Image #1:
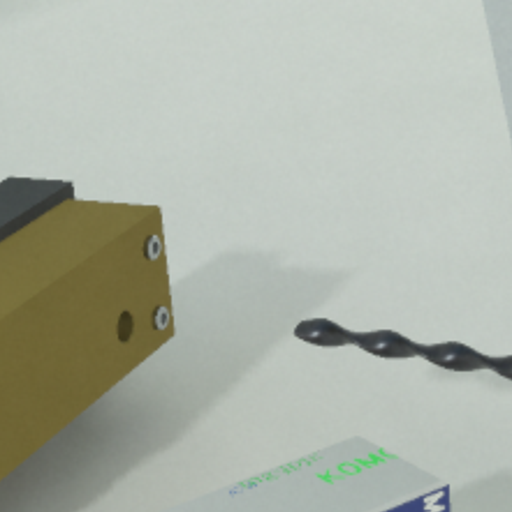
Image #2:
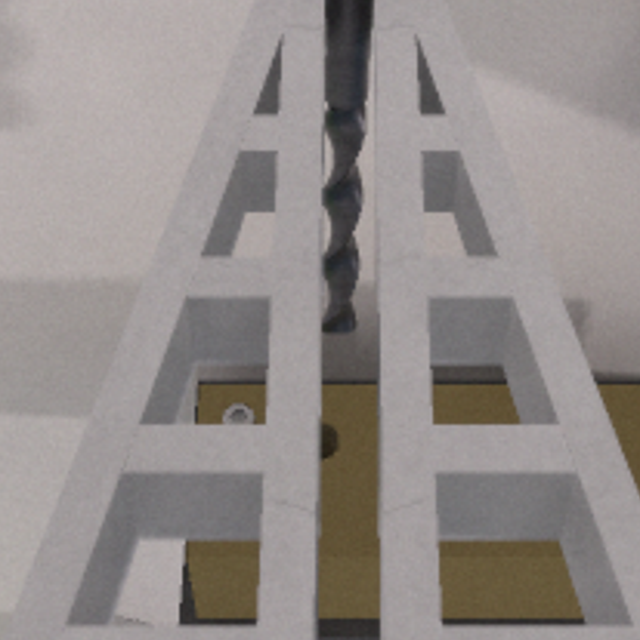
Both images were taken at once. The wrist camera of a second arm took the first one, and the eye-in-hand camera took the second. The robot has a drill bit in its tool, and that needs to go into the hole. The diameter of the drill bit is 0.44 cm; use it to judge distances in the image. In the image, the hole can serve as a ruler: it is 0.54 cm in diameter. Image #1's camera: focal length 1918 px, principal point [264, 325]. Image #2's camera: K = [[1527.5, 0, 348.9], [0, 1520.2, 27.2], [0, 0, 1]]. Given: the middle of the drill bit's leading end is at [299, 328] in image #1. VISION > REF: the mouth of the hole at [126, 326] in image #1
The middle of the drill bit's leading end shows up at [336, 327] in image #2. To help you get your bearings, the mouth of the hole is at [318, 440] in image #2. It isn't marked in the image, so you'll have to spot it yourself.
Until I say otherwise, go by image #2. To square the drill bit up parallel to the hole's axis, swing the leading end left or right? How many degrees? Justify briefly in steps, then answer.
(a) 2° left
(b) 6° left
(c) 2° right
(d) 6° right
Leading end at [336, 327]
30 mm back along its center line: [343, 144]
If it were straight, that would be at [335, 159]
The difference has a component of 8.8 px right
At about 10.19 px/mm, that's 8.8 / 10.19 = 0.9 mm
Its tail end leans asin(0.9 / 30) = 2° that way, so its leading end points left
Answer: c
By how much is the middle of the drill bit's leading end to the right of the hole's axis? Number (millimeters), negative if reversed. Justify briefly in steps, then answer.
Leading end at [336, 327], hole at [318, 440]
Gap along the axis ≈ 33.3 mm
Pushed straight in, it lands at [338, 470]
Its miss has a component of 19.5 px right
Scale that way ≈ 7.78 px/mm
Offset = 19.5 / 7.78 = 2.5 mm
Answer: 2.5
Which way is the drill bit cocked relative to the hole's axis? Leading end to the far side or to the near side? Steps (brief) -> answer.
If it were straight, the drill bit would be seen about 33° from end-on
It's seen about 36° from end-on
Its tail end leans 36 - 33 = 3° to the far side, so its leading end points to the near side
Answer: Near side
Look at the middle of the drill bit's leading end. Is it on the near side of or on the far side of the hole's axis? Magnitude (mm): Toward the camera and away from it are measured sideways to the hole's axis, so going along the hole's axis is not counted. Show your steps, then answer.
Image #2: leading end at [336, 327], hole at [318, 440]
Image #1: leading end at [299, 328], hole at [126, 326]
Let g be the gap along the axis, d the offset away from image #2's camera, and s the offset to the right in image #2
s ≈ 2.5 mm
In image #2 it looks 12.2 mm out along the axis: 0.48 g + 0.88 d - 0.01 s = 12.2
In image #1 it looks 27.1 mm out along the axis: 0.87 g + 0.22 d - 0.43 s = 27.1
Solving: g = 33.5 mm, d = -4.4 mm
Answer: 4.4 mm to the near side
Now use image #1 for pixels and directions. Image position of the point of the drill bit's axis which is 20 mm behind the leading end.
[417, 349]
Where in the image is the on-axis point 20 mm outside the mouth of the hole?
[233, 338]
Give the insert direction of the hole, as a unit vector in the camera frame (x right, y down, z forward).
[-0.90, -0.09, 0.42]
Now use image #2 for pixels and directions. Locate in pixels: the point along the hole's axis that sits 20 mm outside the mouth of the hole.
[315, 357]
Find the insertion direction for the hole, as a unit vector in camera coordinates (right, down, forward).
[0.00, 0.69, 0.72]
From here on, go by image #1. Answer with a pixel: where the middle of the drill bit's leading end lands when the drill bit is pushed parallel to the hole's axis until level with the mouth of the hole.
[115, 309]
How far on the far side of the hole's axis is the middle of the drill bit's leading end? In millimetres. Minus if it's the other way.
-4.2
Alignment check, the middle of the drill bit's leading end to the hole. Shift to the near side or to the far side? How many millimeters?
4.2 mm to the far side
